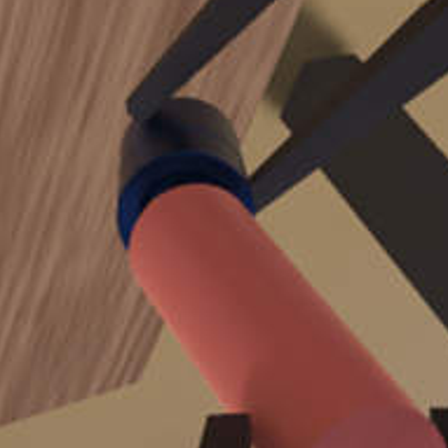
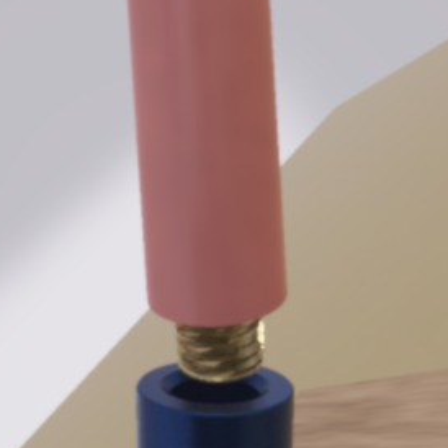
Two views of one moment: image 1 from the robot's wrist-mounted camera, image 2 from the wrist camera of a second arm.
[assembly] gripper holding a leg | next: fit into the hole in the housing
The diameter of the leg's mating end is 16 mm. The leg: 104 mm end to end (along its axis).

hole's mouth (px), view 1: x=186, y=216
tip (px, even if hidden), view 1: x=176, y=225
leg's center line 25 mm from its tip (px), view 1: x=207, y=265
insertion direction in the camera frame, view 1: [-0.09, -0.24, 0.97]
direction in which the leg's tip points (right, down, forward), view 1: [-0.29, -0.15, 0.94]
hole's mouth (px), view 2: x=214, y=383
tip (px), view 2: x=220, y=362
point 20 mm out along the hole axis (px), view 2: x=216, y=276
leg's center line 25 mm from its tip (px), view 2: x=213, y=235
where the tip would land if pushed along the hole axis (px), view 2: x=220, y=380
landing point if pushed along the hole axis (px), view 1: x=176, y=218
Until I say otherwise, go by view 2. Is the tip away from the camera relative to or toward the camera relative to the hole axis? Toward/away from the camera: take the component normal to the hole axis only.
away
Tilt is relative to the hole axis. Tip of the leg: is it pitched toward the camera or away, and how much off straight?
Away, 12°
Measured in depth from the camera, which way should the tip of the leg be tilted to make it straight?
Toward the camera
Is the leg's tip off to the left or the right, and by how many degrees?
The right, 4°
